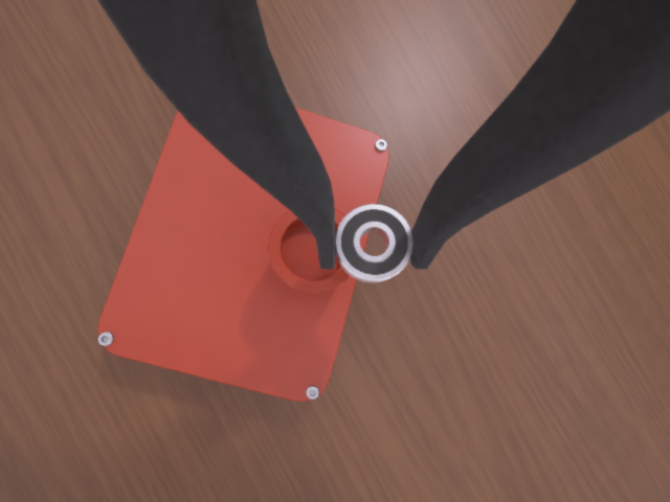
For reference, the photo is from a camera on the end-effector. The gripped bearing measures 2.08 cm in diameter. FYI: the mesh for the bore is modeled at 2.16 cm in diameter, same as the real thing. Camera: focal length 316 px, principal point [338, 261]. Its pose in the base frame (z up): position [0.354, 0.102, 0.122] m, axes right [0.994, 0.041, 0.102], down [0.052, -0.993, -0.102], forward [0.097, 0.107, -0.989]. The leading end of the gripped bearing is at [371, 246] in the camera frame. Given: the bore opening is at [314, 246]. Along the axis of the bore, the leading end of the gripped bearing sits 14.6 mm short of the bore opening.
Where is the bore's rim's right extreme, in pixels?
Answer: [347, 247]
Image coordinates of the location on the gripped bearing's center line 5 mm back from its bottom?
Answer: [373, 242]
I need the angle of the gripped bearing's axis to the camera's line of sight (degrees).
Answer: 12 degrees
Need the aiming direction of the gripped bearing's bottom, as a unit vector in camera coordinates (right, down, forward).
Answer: [0.00, 0.14, 0.99]
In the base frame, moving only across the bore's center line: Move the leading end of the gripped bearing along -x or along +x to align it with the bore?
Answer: -x
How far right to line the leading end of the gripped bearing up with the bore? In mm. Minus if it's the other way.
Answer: -15.9
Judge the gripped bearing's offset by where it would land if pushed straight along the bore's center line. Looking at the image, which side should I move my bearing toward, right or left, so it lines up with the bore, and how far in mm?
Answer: Left, 15.9 mm
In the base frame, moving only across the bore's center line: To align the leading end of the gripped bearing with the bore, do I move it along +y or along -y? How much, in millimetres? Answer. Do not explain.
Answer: +y, 1.1 mm
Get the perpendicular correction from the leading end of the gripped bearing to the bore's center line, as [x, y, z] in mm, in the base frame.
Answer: [-16.0, 1.1, 0.0]
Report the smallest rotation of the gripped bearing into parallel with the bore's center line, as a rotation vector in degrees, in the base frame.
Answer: [2, 6, 0]
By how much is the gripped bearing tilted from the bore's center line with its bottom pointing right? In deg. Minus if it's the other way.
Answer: +6
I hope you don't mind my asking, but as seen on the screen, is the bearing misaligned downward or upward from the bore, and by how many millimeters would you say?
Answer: Downward, 1.8 mm
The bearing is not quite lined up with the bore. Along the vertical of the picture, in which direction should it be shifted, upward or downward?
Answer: Upward
